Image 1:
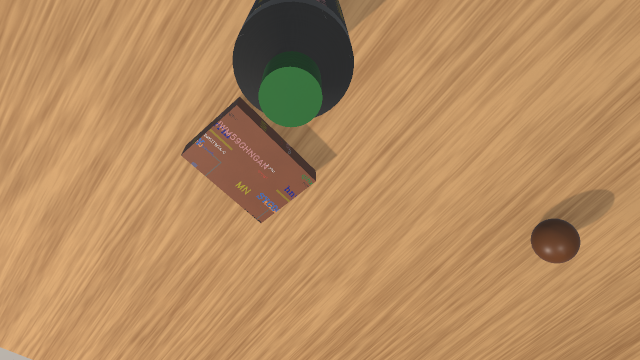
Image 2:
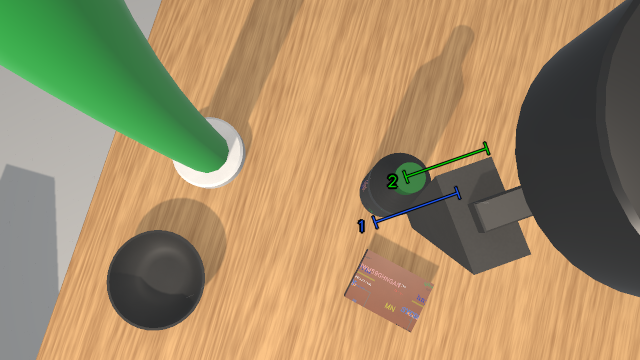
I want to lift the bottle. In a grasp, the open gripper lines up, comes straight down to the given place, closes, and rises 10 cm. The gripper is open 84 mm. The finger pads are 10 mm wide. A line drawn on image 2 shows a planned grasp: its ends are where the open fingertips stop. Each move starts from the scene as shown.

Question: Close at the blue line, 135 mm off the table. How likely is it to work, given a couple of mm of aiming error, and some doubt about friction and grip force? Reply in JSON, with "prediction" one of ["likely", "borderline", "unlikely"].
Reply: {"prediction": "unlikely"}

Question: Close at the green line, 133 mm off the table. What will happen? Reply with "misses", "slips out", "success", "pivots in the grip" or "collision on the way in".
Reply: collision on the way in
